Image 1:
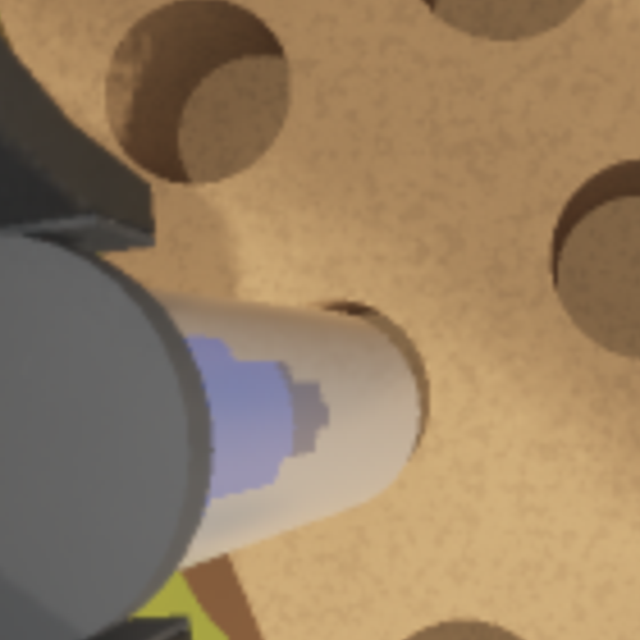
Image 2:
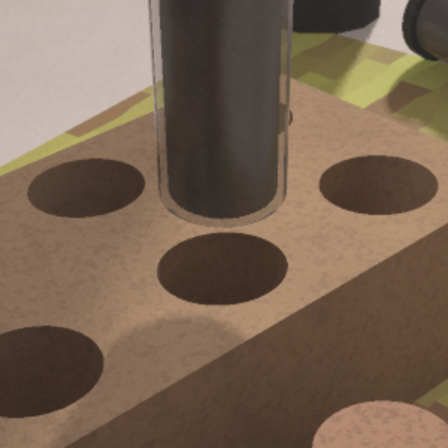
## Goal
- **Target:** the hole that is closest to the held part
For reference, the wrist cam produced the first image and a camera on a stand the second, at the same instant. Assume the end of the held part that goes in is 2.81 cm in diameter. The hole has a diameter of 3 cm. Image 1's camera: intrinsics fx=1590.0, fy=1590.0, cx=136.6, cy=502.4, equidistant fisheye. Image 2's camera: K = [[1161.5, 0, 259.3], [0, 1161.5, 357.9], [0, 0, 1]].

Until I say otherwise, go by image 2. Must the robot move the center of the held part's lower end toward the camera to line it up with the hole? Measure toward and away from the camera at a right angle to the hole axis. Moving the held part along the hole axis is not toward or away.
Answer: Yes
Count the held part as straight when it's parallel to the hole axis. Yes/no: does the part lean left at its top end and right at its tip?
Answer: no
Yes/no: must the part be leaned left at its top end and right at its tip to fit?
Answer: yes
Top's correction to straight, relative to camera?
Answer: 4.6° away from the camera.
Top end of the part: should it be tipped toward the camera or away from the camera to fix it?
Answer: away
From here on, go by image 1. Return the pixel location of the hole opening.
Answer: (331, 398)
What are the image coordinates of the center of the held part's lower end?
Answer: (322, 411)
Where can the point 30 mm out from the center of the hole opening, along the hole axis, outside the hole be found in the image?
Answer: (295, 399)
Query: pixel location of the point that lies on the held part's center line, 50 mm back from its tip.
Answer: (207, 423)
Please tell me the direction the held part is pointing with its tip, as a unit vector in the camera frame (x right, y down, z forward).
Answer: [0.36, -0.08, 0.93]
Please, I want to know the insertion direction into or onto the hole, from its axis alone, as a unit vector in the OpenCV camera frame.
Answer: [0.28, -0.07, 0.96]
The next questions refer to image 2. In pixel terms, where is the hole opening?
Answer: (222, 267)
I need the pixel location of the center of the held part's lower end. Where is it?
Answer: (222, 193)
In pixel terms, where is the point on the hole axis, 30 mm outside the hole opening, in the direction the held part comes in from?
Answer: (214, 149)
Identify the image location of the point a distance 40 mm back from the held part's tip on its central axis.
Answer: (220, 24)
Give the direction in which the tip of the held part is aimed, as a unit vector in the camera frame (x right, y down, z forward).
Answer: [-0.01, 0.73, 0.68]
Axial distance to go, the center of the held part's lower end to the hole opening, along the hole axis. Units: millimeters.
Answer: 18.1 mm
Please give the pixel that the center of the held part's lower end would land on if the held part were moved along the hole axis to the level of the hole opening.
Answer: (227, 262)
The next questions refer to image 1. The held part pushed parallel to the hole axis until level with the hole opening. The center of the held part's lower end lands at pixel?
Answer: (342, 409)
